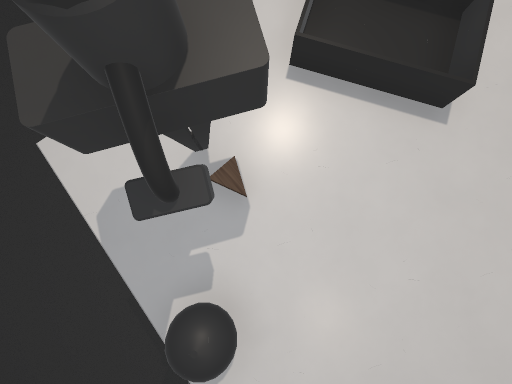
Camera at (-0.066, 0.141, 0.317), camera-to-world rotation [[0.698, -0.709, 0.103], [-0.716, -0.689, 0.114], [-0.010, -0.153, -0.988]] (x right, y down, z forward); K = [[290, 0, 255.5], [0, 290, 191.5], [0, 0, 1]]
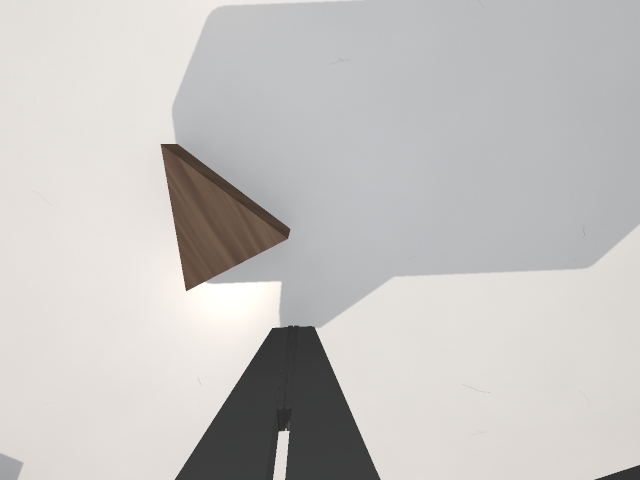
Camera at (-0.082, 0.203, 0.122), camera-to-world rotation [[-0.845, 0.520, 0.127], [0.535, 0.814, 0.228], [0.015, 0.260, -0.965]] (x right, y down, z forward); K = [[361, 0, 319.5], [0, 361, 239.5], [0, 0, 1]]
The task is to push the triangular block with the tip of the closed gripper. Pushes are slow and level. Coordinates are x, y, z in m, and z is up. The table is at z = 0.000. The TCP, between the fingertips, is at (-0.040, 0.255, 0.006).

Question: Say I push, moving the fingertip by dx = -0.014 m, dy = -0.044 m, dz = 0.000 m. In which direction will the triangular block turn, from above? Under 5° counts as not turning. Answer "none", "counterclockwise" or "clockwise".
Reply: counterclockwise

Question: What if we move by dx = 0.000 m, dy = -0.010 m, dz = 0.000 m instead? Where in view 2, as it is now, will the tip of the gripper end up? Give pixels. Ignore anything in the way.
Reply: (279, 312)
